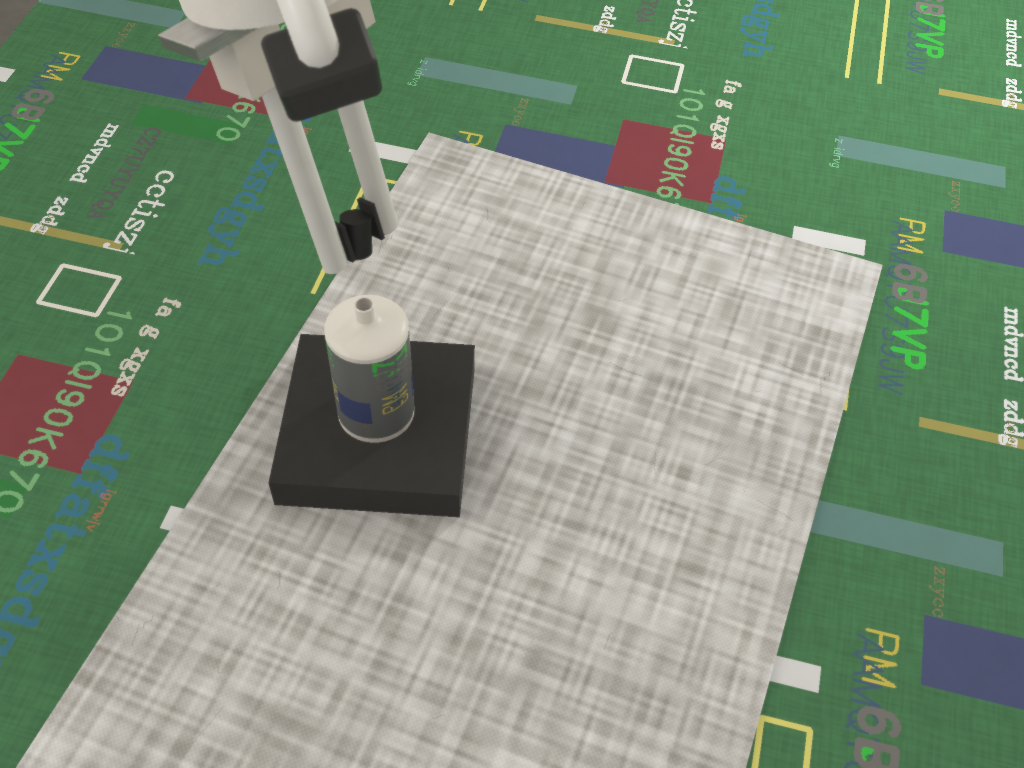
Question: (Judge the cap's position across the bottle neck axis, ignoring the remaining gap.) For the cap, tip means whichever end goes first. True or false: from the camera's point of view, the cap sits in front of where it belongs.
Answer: True
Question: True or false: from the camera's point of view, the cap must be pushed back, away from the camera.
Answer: True
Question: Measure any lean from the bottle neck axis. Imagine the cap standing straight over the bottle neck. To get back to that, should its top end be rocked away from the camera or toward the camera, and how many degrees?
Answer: Toward the camera, 15 degrees.
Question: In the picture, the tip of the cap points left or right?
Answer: left
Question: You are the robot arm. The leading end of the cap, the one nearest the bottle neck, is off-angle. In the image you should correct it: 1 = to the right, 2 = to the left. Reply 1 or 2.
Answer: 1
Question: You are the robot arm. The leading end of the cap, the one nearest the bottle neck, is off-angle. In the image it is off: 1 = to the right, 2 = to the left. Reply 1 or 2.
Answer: 2
